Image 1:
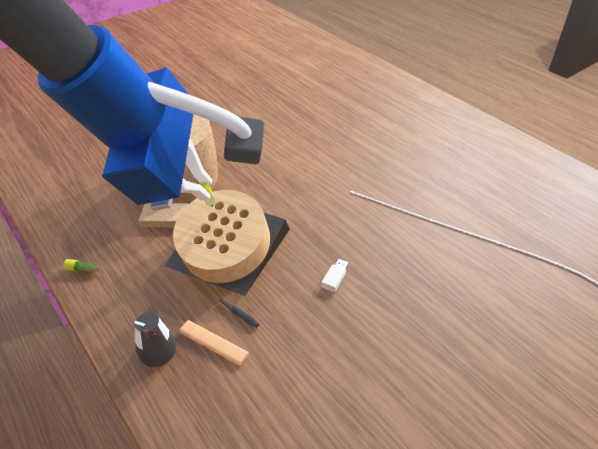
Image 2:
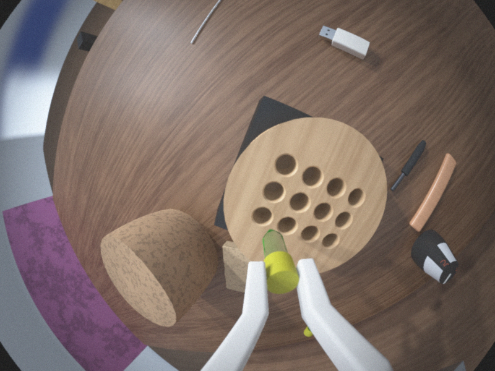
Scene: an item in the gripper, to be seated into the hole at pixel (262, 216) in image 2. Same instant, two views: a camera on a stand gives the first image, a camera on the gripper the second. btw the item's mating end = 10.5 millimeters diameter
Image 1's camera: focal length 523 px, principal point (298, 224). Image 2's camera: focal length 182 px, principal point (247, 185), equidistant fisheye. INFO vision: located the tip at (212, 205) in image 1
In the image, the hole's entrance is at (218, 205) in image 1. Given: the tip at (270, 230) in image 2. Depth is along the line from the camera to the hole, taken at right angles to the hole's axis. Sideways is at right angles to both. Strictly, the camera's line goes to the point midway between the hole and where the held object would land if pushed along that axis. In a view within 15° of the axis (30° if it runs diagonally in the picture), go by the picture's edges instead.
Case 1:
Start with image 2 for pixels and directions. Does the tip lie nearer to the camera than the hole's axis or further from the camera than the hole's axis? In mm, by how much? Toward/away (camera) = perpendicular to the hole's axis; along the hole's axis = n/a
further, 5.4 mm
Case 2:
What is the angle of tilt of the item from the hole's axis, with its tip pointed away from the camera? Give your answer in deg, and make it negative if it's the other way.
1
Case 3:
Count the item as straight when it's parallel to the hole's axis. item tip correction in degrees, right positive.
5
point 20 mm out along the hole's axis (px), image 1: (214, 195)
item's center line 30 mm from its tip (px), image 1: (205, 191)
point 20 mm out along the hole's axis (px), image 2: (262, 235)
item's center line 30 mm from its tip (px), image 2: (278, 266)
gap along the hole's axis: 6.7 mm
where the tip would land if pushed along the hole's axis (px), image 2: (270, 224)
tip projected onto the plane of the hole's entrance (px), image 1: (213, 209)
